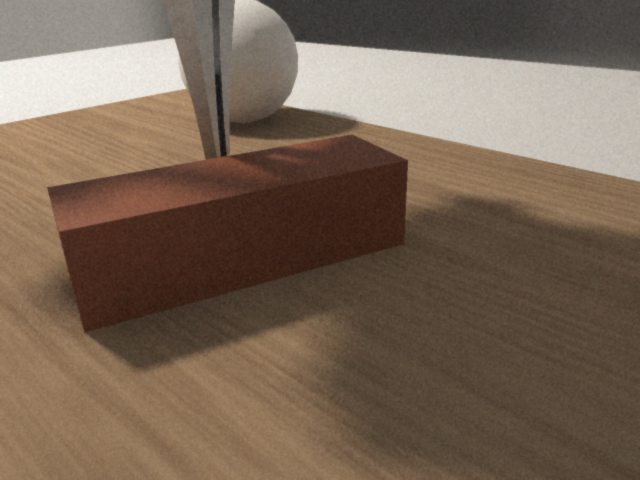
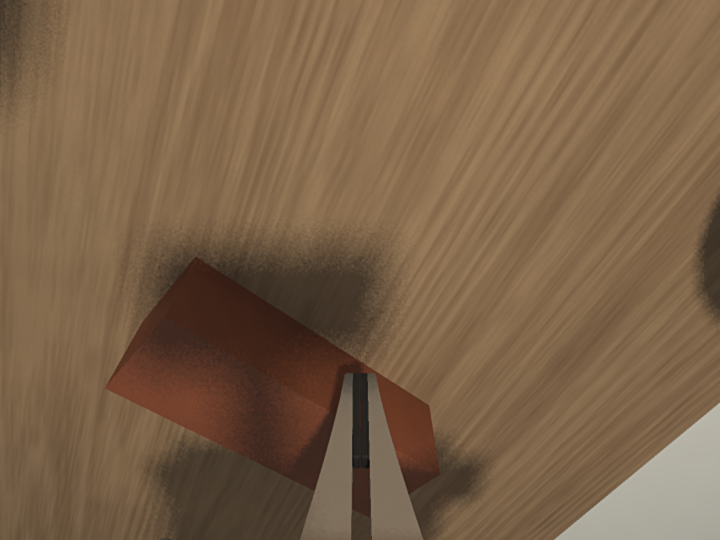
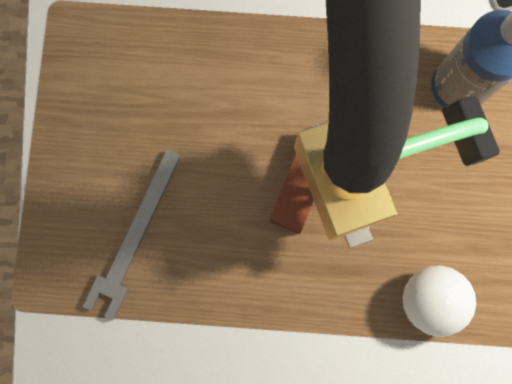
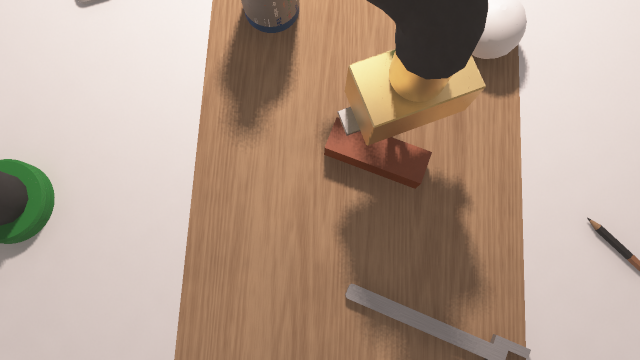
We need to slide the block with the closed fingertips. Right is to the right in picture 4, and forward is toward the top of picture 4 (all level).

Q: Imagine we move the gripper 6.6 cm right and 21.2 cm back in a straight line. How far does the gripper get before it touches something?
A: About 1.2 cm
